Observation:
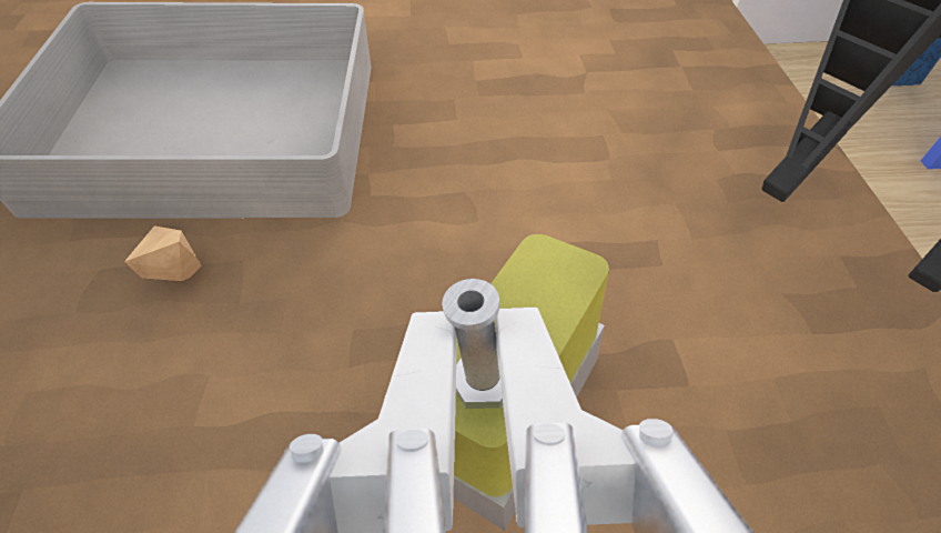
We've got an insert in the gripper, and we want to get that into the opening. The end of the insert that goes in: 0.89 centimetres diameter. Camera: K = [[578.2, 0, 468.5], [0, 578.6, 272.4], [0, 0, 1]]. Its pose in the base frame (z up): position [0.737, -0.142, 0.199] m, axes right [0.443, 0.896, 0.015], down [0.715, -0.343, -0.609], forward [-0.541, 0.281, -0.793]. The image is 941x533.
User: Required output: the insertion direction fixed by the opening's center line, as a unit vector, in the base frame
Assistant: [0.08, 0.05, -1.00]
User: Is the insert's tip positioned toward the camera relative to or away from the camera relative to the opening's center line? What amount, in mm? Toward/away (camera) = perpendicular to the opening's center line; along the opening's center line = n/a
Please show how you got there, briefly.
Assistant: Tip at [482, 373], opening at [482, 375]
Gap along the axis ≈ 8.7 mm
Pushed straight in, it lands at [484, 390]
Its miss has a component of 15.8 px toward the camera
Scale that way ≈ 3.35 px/mm
Offset = 15.8 / 3.35 = 4.7 mm
=> toward, 4.7 mm
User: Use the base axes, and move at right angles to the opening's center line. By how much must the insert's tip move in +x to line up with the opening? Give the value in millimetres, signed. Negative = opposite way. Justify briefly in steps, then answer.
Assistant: Move right ≈ -0.1 mm, along [0.39, 0.92, 0.07]
Move away from the camera ≈ 4.7 mm, along [-0.92, 0.39, -0.05]
x: -0.1 × 0.39 + 4.7 × -0.92 = -4.4 mm
=> -4.4
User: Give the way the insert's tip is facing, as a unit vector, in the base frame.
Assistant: [0.09, 0.09, -0.99]
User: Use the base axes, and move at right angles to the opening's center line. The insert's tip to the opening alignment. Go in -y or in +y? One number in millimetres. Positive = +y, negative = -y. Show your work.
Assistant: Move right ≈ -0.1 mm, along [0.39, 0.92, 0.07]
Move away from the camera ≈ 4.7 mm, along [-0.92, 0.39, -0.05]
y: -0.1 × 0.92 + 4.7 × 0.39 = 1.7 mm
=> 1.7
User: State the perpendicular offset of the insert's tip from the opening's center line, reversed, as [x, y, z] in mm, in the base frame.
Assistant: [-4.4, 1.8, -0.2]
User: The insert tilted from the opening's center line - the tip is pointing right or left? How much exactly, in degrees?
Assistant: right, 2°
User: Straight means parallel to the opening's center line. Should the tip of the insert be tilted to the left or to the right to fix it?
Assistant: The tip should be tilted to the left.
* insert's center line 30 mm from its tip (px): [470, 302]
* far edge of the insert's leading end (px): [481, 358]
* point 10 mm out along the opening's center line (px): [480, 355]
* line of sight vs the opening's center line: 30°
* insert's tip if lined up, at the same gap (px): [481, 357]
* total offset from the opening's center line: 4.7 mm
